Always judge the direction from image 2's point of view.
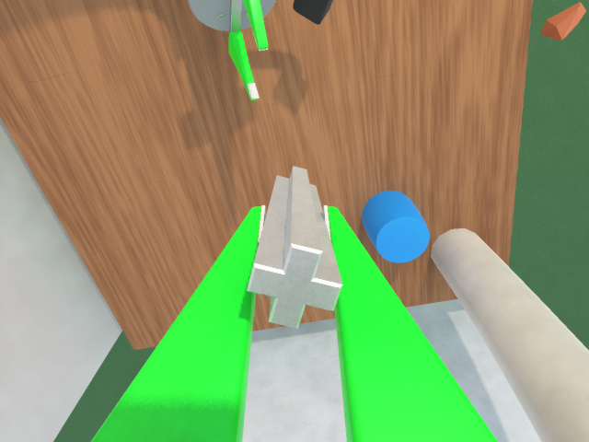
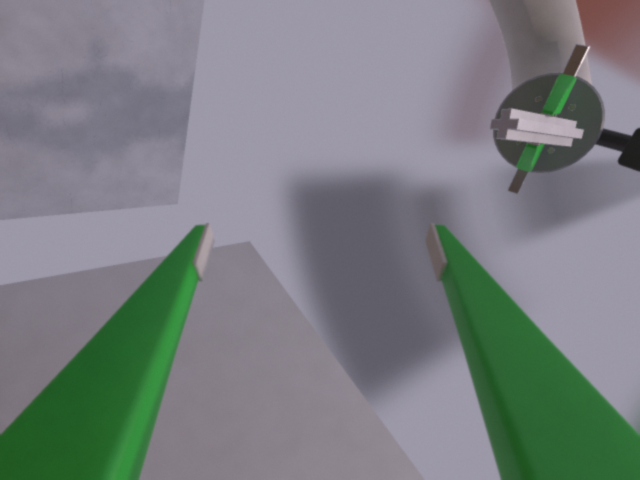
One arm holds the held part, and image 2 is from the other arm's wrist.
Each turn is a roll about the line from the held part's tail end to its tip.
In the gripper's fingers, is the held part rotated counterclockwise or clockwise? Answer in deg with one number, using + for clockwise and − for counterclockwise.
-15
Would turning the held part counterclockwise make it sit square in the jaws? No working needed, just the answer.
no
